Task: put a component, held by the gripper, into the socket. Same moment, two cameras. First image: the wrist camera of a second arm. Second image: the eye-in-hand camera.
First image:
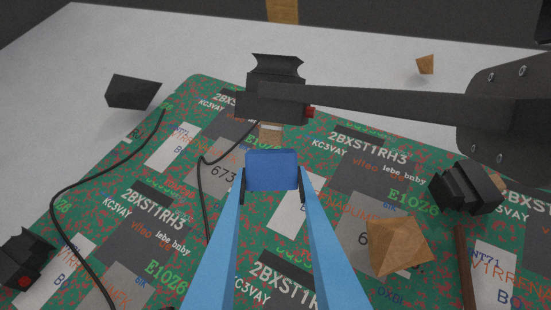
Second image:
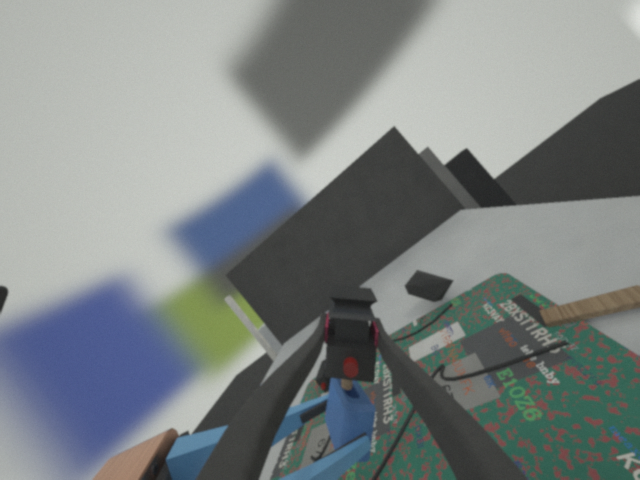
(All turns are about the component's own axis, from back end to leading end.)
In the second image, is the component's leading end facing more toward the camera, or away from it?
away
